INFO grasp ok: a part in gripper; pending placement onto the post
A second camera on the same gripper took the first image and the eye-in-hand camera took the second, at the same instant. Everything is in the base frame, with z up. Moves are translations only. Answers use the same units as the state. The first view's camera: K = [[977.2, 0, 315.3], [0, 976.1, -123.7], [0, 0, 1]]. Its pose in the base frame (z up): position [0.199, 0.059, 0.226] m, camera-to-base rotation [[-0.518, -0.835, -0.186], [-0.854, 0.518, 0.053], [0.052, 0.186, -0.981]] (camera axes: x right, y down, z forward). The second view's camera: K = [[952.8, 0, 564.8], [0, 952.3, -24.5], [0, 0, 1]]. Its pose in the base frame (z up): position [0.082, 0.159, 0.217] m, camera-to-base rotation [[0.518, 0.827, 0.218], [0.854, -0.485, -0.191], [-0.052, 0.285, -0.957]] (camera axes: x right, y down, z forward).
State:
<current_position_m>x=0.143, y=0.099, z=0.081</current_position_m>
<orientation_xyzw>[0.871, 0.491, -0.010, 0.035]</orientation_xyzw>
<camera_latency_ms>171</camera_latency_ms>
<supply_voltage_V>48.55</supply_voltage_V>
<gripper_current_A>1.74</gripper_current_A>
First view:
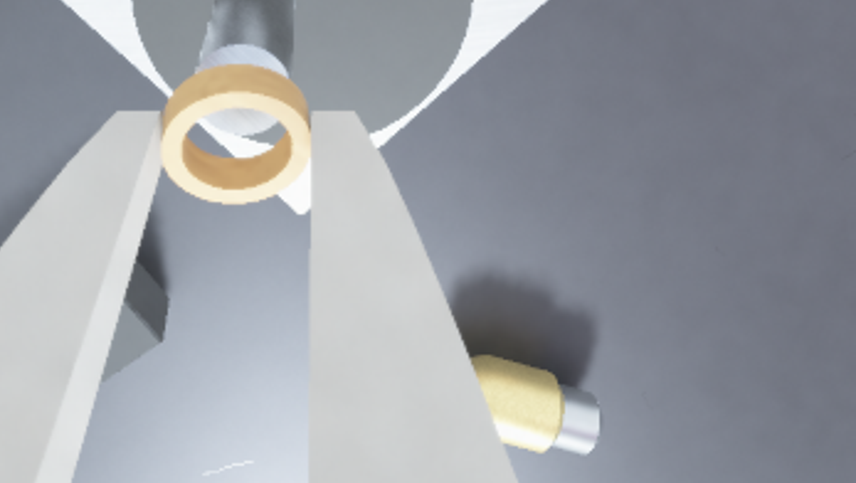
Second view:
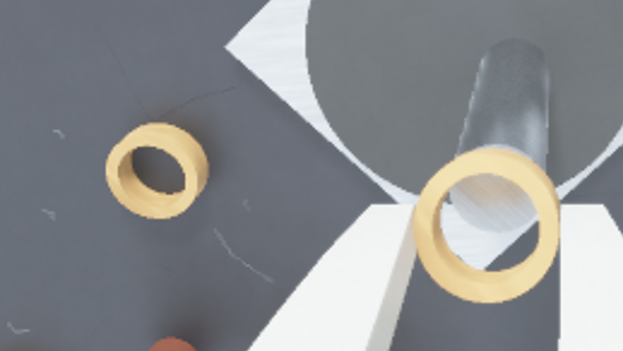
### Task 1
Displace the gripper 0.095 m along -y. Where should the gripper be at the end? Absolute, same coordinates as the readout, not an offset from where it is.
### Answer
x=0.143, y=0.004, z=0.081
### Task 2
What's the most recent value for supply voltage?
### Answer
48.55 V
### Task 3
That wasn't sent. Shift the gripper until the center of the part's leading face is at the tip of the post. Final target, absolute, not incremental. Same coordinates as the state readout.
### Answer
x=0.143, y=0.098, z=0.070
